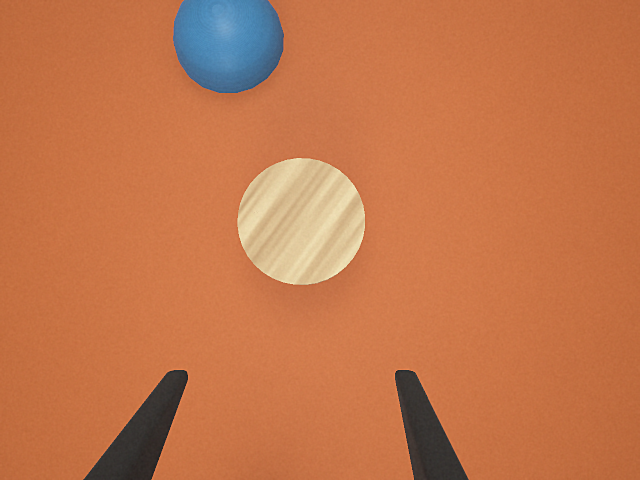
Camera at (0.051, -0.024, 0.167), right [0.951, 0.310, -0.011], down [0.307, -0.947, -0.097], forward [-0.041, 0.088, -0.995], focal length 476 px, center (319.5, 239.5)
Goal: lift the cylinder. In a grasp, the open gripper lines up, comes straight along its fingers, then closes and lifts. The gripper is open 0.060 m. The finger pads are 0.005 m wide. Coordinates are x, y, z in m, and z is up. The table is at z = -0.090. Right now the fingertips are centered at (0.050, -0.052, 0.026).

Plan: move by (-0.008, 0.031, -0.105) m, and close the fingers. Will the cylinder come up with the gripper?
No

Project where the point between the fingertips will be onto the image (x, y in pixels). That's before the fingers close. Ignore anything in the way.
(309, 275)

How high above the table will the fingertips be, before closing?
0.010 m
